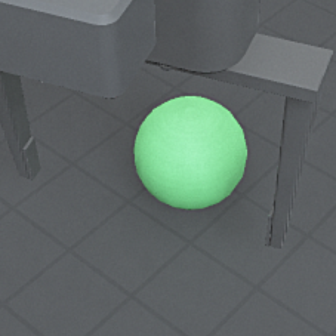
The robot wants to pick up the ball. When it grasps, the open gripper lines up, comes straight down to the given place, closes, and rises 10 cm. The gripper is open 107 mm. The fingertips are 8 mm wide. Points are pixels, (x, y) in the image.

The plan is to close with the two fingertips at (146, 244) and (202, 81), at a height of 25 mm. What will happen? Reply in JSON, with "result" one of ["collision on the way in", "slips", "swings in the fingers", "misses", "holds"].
{"result": "holds"}
